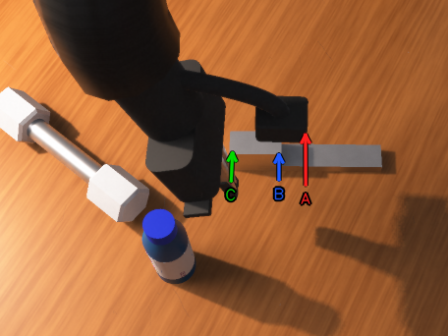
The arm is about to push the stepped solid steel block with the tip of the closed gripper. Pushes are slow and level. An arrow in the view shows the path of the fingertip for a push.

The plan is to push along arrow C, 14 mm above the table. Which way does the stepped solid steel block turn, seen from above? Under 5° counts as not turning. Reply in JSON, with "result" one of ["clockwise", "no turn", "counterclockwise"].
{"result": "clockwise"}
